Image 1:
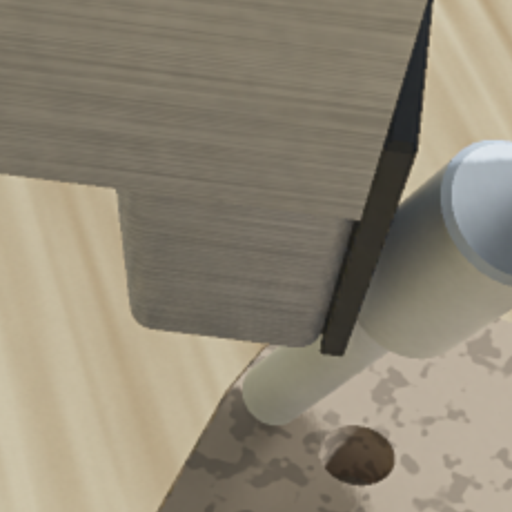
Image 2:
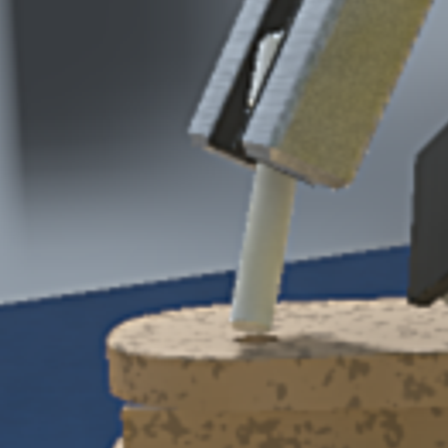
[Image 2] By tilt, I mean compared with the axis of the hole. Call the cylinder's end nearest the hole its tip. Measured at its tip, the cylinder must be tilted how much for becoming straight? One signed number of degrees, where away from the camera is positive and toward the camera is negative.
+24°

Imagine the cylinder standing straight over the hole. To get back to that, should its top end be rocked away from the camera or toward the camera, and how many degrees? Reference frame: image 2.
Toward the camera, 24 degrees.

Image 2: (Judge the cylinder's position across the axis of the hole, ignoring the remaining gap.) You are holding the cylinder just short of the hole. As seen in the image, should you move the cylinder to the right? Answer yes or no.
Yes

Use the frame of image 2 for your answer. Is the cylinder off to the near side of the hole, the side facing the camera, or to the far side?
near

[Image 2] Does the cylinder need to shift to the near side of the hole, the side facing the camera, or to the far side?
far

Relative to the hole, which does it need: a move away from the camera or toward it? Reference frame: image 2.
away

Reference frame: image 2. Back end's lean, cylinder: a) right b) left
a

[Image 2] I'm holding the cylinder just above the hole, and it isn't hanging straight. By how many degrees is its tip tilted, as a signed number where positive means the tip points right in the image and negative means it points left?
-12°
